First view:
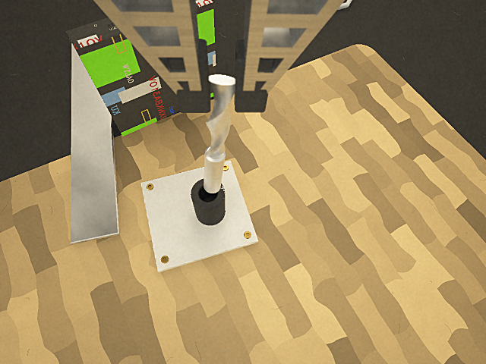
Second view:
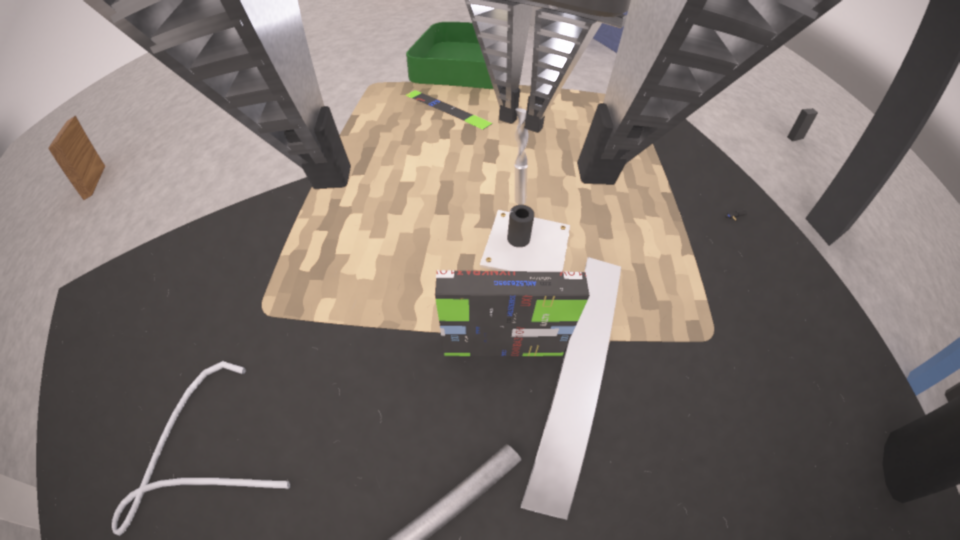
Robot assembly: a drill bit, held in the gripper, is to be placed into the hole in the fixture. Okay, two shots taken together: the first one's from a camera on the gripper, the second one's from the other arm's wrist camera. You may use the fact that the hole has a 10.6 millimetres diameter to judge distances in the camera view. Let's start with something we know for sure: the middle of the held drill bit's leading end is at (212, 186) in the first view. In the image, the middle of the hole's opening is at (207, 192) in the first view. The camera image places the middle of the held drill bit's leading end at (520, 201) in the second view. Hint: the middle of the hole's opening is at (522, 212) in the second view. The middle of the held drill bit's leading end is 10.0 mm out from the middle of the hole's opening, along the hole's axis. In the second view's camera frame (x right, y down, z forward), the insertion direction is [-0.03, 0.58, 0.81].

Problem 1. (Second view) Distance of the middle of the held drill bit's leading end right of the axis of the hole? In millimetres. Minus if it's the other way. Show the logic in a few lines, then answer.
Bottom at (520, 201), hole at (522, 212)
Gap along the axis ≈ 10.0 mm
Pushed straight in, it lands at (519, 210)
Its miss has a component of 3.1 px left
Scale that way ≈ 1.33 px/mm
Offset = 3.1 / 1.33 = 2.3 mm
Answer: -2.3
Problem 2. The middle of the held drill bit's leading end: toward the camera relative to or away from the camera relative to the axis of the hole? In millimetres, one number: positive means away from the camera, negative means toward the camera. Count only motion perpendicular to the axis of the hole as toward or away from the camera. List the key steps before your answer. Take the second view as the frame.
The second view: bottom at (520, 201), hole at (522, 212)
The first view: bottom at (212, 186), hole at (207, 192)
Let g be the gap along the axis, d the offset away from the second view's camera, and s the offset to the right in the second view
s ≈ -2.3 mm
In the second view it looks 8.3 mm out along the axis: 0.7 g + 0.71 d = 8.3
In the first view it looks 3.1 mm out along the axis: 0.41 g - 0.89 d - 0.21 s = 3.1
Solving: g = 10.1 mm, d = 1.7 mm
Answer: 1.7
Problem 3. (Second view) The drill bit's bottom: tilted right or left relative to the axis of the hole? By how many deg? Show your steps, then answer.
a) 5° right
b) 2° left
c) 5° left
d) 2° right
Bottom at (520, 201)
50 mm back along its center line: (521, 144)
If it were straight, that would be at (527, 146)
The difference has a component of 6.1 px left
At about 1.54 px/mm, that's 6.1 / 1.54 = 4.0 mm
Its back end leans asin(4.0 / 50) = 5° that way, so its bottom points right
Answer: a
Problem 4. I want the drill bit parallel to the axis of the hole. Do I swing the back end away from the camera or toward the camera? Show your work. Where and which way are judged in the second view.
If it were straight, the drill bit would be seen about 46° from end-on
It's seen about 48° from end-on
Its back end leans 48 - 46 = 2° away from the camera, so its bottom points toward the camera
Answer: toward
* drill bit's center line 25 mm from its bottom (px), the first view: (214, 162)
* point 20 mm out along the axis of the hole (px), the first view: (205, 176)
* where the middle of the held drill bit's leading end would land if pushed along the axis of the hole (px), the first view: (212, 193)
